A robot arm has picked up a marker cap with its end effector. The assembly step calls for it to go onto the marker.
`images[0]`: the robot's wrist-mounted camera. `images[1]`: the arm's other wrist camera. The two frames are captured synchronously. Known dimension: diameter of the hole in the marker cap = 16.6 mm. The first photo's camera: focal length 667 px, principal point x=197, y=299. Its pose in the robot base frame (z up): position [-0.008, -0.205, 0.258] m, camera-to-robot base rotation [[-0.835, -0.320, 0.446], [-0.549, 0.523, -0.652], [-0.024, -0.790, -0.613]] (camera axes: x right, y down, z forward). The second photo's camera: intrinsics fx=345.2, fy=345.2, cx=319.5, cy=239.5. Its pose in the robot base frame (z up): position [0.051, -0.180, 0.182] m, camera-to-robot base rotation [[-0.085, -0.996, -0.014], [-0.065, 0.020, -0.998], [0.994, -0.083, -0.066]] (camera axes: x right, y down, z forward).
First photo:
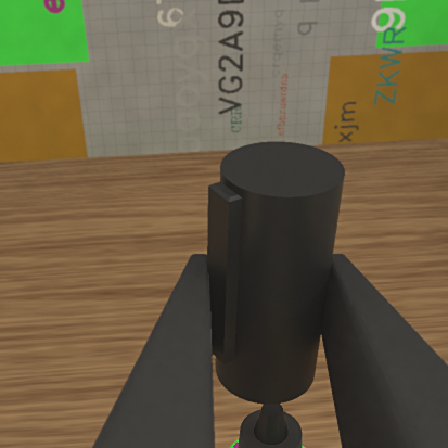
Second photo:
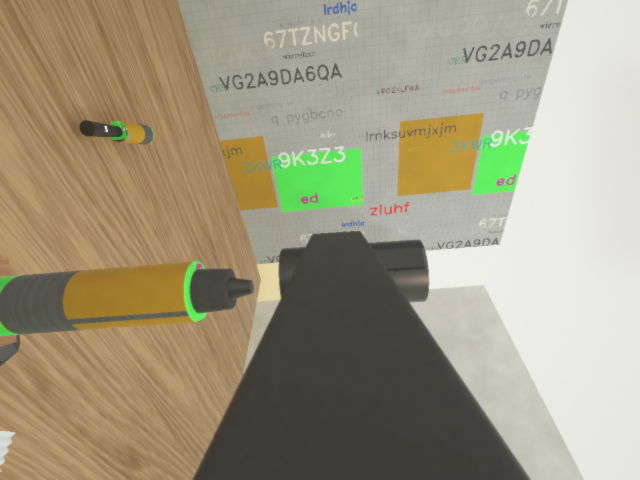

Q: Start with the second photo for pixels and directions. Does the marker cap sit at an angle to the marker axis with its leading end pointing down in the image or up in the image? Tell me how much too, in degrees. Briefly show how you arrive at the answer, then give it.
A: Leading end at x=283, y=278
30 mm back along its center line: x=372, y=273
If it were straight, that would be at x=373, y=271
The difference has a component of 1.4 px down in the image
At about 3.02 px/mm, that's 1.4 / 3.02 = 0.5 mm
Its back end leans asin(0.5 / 30) = 1° that way, so its leading end points up in the image
So: Up, 1°
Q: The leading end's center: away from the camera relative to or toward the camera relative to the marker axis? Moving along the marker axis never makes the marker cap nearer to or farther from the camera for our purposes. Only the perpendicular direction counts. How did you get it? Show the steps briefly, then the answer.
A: The second photo: leading end at x=283, y=278, marker at x=252, y=287
The first photo: leading end at x=264, y=369, marker at x=272, y=408
Let g be the gap along the axis, d the offset away from the second photo's camera, and s the offset downward in the second photo
s ≈ -2.0 mm
In the second photo it looks 10.6 mm out along the axis: 0.96 g + 0.27 d = 10.6
In the first photo it looks -2.1 mm across the axis (right is positive): 0.54 d + 0.84 s = -2.1
Solving: g = 11.3 mm, d = -0.8 mm
So: Toward
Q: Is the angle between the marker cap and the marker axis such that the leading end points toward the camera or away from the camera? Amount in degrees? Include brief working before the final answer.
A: If it were straight, the marker cap would be seen about 80° from end-on
It's seen about 81° from end-on
Its back end leans 81 - 80 = 1° away from the camera, so its leading end points toward the camera
So: Toward, 1°
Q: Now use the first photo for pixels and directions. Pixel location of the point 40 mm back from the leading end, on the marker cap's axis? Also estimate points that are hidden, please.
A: x=279, y=198
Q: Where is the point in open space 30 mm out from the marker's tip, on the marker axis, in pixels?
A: x=279, y=299
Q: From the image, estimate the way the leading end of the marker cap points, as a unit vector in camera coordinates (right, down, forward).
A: [0.00, 0.79, 0.61]
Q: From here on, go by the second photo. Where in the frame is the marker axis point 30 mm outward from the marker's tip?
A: x=339, y=280
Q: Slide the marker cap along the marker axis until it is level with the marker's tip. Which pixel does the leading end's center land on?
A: x=251, y=281
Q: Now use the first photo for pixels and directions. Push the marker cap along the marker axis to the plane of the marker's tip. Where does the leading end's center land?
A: x=262, y=406
